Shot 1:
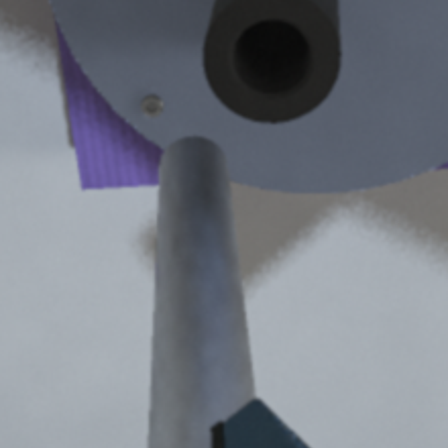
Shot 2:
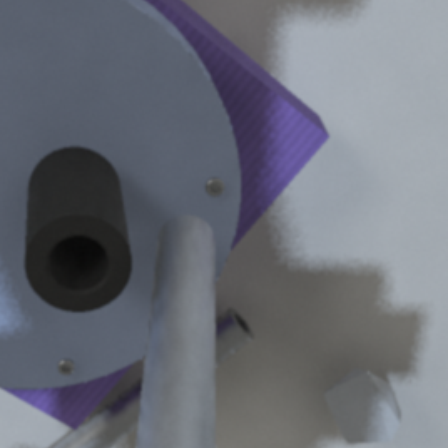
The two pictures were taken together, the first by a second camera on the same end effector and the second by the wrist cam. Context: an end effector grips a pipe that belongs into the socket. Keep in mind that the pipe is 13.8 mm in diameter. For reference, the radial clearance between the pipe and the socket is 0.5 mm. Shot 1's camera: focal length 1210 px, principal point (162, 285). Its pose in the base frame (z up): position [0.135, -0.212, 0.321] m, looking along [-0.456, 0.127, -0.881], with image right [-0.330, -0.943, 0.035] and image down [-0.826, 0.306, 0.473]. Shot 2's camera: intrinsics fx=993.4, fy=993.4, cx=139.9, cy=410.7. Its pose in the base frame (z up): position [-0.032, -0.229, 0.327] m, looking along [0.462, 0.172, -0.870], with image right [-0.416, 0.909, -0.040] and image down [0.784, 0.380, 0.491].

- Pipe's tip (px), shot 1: (193, 169)
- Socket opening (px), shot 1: (271, 58)
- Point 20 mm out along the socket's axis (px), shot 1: (267, 95)
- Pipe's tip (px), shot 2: (186, 241)
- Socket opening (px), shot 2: (78, 265)
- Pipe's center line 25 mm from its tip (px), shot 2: (183, 289)
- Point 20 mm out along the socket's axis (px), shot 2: (80, 303)
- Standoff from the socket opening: 2.1 mm
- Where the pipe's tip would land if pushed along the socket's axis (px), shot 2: (185, 237)
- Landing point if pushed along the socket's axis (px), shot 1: (194, 164)
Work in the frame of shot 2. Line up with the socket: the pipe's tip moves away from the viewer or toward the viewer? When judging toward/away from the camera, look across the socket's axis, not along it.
Away
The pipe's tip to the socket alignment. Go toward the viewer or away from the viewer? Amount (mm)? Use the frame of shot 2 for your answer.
2.7 mm away
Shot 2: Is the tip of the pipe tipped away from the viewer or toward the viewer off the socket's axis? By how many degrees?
1° away
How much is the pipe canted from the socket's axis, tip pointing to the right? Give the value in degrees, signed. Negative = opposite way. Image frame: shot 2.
8
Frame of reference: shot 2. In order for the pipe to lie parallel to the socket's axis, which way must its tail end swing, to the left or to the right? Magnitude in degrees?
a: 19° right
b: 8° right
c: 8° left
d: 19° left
b
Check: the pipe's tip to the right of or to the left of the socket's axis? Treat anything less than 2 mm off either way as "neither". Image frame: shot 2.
Right
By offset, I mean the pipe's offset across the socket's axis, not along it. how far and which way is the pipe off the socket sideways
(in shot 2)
26.7 mm right
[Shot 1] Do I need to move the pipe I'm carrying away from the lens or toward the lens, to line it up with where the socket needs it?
I need to move it toward the lens.
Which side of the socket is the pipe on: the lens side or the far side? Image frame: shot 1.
the far side
